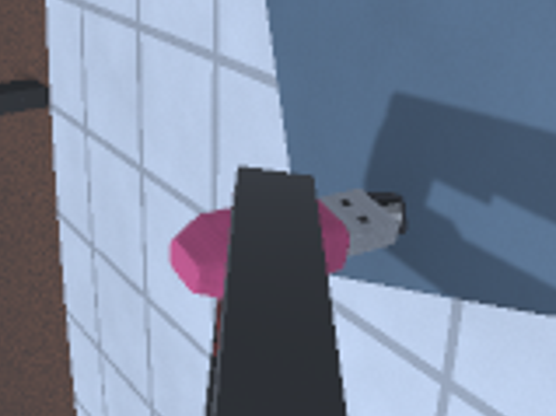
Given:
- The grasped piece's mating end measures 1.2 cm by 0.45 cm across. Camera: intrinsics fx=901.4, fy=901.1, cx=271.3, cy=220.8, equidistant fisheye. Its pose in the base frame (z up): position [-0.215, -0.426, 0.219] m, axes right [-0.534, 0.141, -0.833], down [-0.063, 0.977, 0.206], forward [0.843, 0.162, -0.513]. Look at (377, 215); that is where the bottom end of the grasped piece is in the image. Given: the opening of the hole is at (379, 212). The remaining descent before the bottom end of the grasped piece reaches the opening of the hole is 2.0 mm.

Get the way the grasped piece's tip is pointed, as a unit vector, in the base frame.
[0.00, 0.00, -1.00]
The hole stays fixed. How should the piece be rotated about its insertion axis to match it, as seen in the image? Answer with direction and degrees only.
counterclockwise 30 degrees
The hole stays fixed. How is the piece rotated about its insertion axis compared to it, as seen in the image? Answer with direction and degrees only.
clockwise 30 degrees
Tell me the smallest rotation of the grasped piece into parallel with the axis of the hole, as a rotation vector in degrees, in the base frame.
[0, 0, 0]
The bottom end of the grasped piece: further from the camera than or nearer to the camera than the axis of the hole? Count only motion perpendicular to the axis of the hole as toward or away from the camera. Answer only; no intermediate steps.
Nearer
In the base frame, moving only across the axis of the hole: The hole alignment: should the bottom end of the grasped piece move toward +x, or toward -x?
+x
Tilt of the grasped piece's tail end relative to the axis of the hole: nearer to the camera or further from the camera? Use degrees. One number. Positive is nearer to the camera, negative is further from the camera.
0
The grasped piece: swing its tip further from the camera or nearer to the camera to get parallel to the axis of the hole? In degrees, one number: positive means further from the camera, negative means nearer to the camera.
0
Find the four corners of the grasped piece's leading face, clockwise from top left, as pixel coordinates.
(359, 187), (401, 223), (395, 244), (354, 207)
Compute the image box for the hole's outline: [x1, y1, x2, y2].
[356, 196, 403, 227]
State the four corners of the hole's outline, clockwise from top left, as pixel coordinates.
(356, 196), (400, 199), (403, 227), (359, 223)
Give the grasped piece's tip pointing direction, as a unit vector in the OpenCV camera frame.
[0.83, -0.21, 0.51]
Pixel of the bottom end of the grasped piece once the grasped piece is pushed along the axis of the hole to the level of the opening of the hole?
(385, 213)
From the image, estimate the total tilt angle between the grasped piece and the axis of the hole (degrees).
0 degrees
